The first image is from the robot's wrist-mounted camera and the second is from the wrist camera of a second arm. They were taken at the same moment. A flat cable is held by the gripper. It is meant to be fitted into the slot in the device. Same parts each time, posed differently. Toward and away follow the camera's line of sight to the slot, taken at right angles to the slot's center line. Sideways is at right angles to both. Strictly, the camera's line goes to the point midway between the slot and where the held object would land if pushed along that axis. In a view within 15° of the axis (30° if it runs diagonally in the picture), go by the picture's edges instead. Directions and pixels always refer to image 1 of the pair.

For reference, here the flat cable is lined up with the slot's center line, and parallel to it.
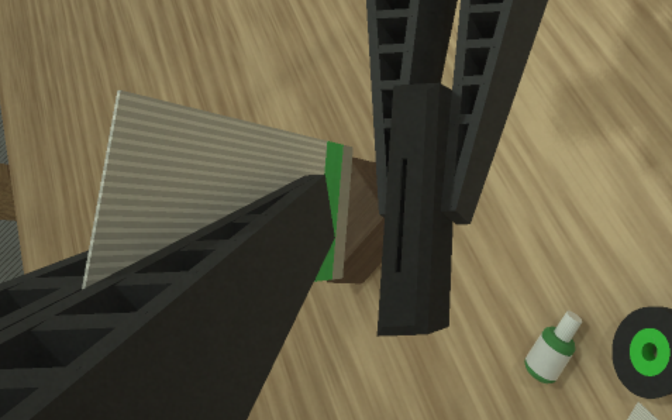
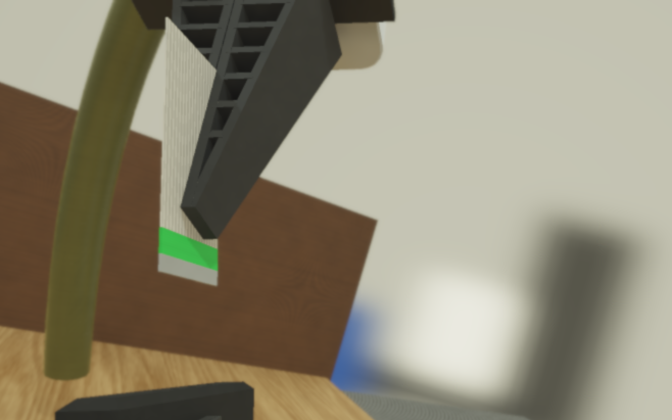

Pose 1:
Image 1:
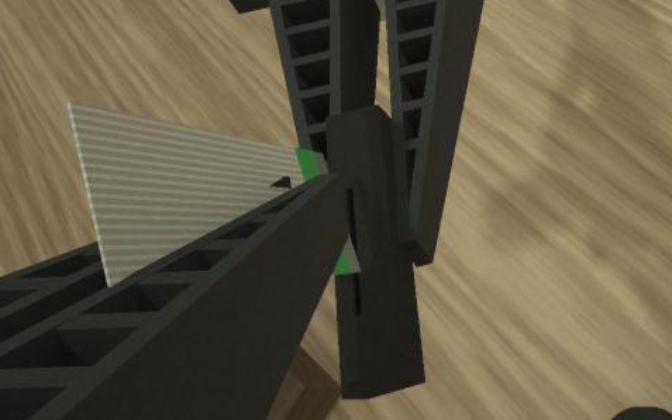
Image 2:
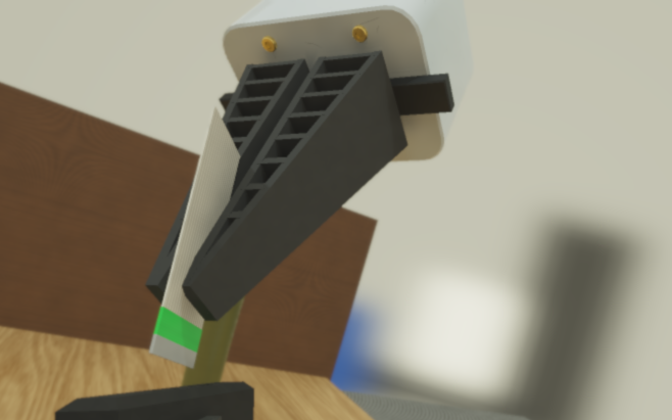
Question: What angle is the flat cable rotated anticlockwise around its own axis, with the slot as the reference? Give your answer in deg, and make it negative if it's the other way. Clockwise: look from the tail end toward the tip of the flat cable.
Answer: 10

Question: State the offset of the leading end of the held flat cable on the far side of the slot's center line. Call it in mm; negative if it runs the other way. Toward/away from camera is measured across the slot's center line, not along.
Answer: 4

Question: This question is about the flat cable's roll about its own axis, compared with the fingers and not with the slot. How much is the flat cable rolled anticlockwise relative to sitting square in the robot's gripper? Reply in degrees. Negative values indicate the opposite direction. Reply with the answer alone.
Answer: 23
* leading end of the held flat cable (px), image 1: (339, 211)

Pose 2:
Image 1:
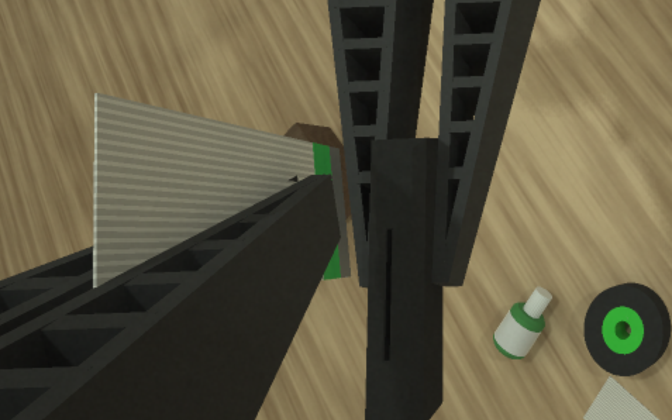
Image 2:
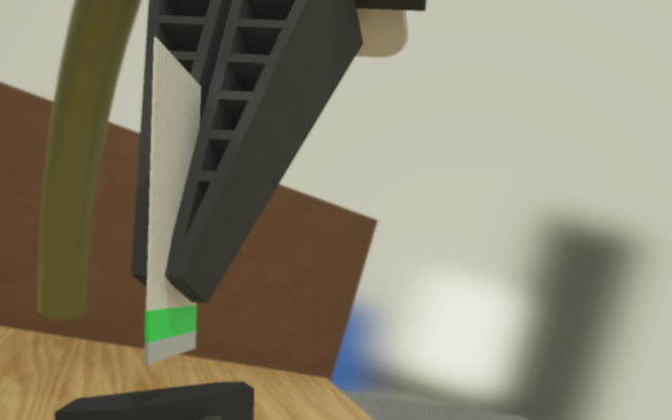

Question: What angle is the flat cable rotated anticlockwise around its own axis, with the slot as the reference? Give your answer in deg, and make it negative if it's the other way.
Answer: 11

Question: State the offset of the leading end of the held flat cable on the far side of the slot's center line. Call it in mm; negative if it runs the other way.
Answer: 0

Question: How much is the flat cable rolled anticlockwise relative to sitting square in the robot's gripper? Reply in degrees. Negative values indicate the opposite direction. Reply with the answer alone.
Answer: 11
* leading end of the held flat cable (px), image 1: (343, 211)
